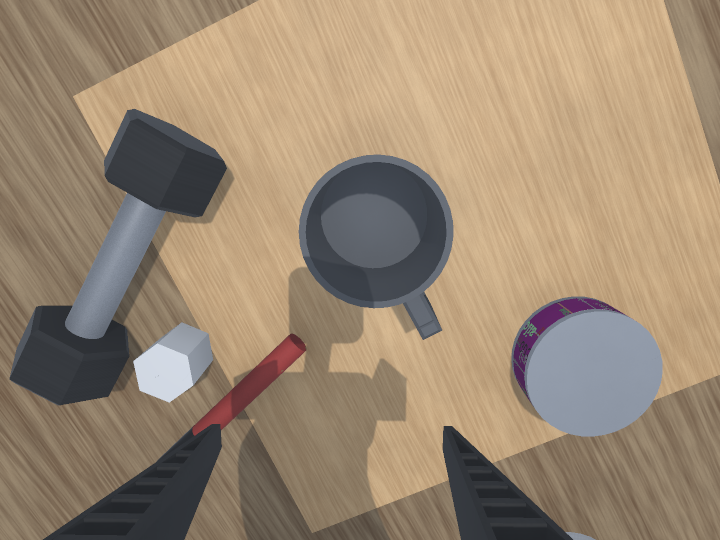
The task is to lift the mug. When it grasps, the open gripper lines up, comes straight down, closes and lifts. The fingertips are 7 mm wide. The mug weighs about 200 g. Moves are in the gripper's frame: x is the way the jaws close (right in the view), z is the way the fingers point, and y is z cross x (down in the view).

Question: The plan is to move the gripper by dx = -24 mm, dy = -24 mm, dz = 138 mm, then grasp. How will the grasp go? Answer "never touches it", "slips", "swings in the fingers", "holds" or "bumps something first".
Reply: holds

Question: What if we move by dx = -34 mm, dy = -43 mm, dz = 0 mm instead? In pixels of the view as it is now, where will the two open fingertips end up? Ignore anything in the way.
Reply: (86, 290) and (321, 291)

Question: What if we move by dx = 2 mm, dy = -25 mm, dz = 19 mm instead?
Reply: (239, 329) and (442, 331)
